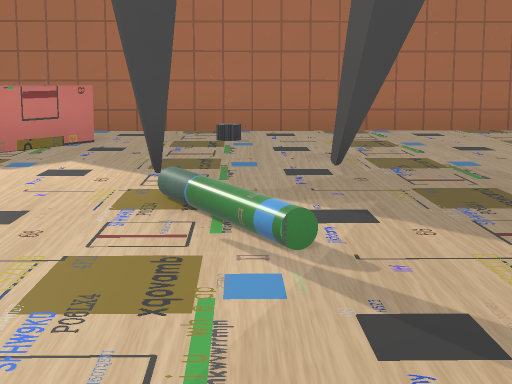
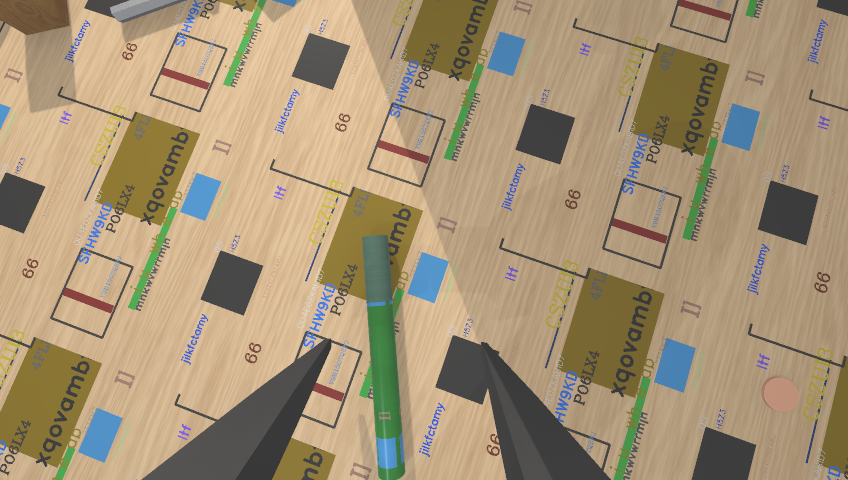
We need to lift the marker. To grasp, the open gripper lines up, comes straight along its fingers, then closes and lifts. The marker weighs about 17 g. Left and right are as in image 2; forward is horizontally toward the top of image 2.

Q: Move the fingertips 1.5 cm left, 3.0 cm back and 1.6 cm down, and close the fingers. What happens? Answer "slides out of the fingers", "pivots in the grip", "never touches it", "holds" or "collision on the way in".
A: holds
